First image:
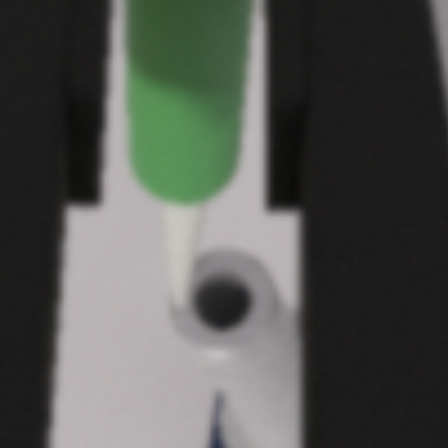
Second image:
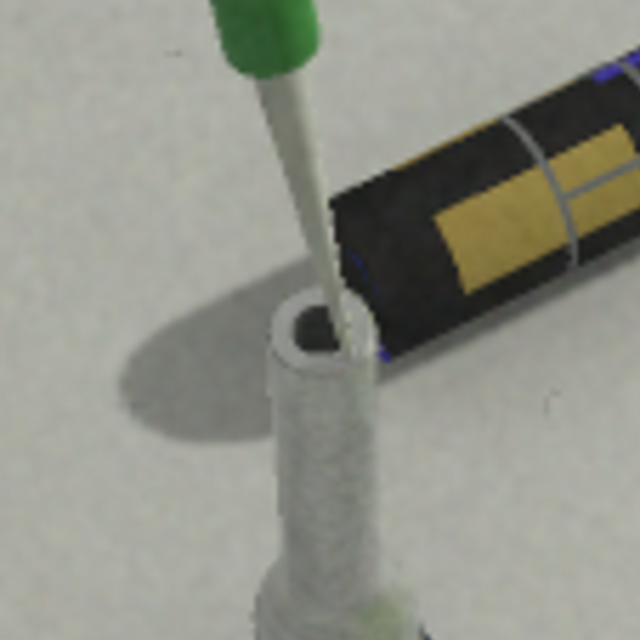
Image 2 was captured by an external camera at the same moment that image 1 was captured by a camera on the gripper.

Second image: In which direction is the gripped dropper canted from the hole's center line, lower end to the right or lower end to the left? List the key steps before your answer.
Lower end at [348, 355]
30 mm back along its center line: [298, 150]
If it were straight, that would be at [340, 178]
The difference has a component of 40.6 px to the left
At about 10.53 px/mm, that's 40.6 / 10.53 = 3.9 mm
Its upper end leans asin(3.9 / 30) = 7° that way, so its lower end points to the right
Final answer: right
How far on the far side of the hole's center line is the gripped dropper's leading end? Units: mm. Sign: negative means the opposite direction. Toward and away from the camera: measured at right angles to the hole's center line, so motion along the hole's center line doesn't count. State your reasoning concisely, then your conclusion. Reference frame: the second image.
The second image: lower end at [348, 355], hole at [320, 330]
The first image: lower end at [180, 301], hole at [222, 301]
Let g be the gap along the axis, d the offset away from the second image's camera, and s the offset to the right in the second image
s ≈ 2.7 mm
In the second image it looks -2.7 mm out along the axis: 0.56 g + 0.83 d = -2.7
In the first image it looks 2.3 mm out along the axis: 0.3 g - 0.9 d - 0.32 s = 2.3
Solving: g = 0.3 mm, d = -3.4 mm
Final answer: -3.4
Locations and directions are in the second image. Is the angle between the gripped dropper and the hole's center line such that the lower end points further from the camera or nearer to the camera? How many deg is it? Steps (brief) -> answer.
If it were straight, the gripped dropper would be seen about 34° from end-on
It's seen about 42° from end-on
Its upper end leans 42 - 34 = 8° further from the camera, so its lower end points nearer to the camera
Final answer: 8° nearer
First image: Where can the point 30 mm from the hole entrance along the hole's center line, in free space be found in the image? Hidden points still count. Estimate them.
[169, 213]
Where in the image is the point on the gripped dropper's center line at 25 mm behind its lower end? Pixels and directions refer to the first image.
[182, 224]
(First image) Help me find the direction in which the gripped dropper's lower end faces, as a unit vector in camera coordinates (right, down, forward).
[-0.01, 0.47, 0.88]
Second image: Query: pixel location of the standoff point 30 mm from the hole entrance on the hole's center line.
[311, 152]
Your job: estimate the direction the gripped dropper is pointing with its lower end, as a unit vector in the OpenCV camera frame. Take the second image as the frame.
[0.17, 0.55, 0.82]
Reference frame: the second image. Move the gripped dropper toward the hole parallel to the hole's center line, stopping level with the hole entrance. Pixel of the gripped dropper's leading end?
[348, 356]
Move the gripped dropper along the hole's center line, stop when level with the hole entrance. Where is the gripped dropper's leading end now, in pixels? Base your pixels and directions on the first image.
[180, 301]
